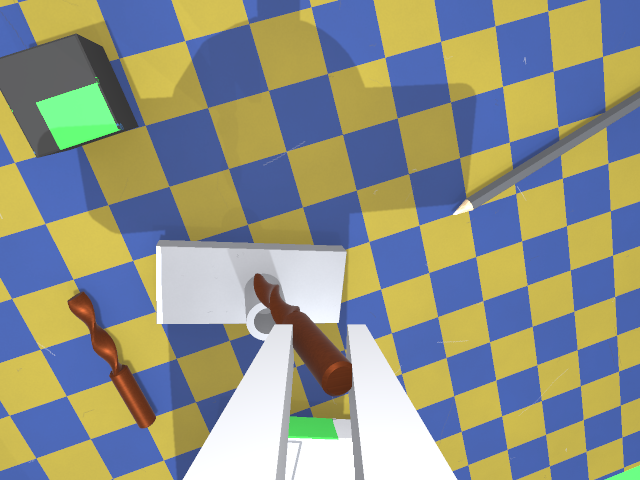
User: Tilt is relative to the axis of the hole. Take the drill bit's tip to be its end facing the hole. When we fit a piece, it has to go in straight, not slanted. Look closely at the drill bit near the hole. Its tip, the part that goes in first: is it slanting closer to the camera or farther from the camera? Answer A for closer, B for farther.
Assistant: B
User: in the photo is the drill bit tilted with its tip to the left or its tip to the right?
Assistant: left
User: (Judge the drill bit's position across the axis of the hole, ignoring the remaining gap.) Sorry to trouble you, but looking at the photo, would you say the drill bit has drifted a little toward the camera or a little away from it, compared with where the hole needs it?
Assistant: toward
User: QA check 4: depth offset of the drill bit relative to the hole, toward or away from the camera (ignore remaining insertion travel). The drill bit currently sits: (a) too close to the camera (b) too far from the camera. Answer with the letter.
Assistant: a
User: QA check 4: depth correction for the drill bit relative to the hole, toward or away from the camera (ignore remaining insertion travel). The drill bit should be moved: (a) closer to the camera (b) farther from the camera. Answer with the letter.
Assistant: b
